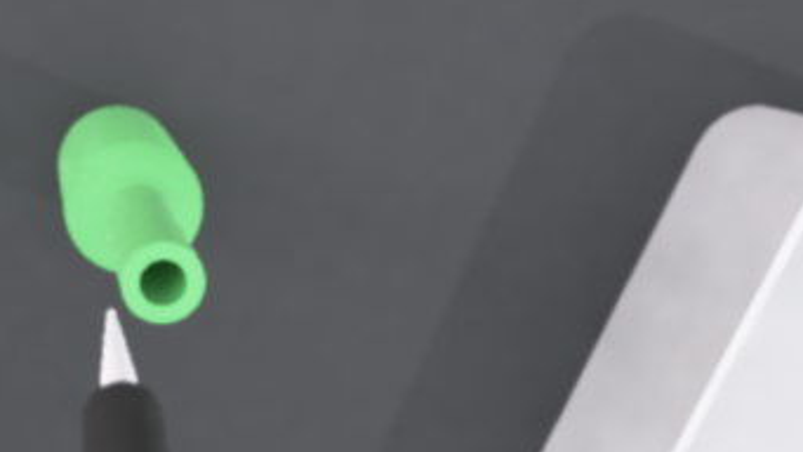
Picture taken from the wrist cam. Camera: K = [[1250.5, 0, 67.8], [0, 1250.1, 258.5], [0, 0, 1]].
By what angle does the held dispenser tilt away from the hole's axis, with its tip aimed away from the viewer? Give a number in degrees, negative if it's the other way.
1

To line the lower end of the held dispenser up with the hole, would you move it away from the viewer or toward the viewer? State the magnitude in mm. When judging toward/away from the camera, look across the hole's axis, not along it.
2 mm toward

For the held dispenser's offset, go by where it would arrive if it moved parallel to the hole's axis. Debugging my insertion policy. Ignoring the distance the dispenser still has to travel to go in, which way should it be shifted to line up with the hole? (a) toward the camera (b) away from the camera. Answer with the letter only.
a

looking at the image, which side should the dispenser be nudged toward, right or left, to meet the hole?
right

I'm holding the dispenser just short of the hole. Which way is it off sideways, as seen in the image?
Left.

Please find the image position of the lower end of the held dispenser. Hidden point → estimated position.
(111, 313)

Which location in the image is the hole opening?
(163, 283)

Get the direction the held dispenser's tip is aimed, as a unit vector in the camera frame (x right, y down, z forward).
[0.00, -0.24, 0.97]

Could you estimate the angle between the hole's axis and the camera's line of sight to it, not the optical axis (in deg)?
17

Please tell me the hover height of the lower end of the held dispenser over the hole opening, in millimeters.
1

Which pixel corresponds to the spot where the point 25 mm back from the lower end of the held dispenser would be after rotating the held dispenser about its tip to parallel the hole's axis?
(121, 361)

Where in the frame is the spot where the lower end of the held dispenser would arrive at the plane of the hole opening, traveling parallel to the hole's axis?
(110, 312)
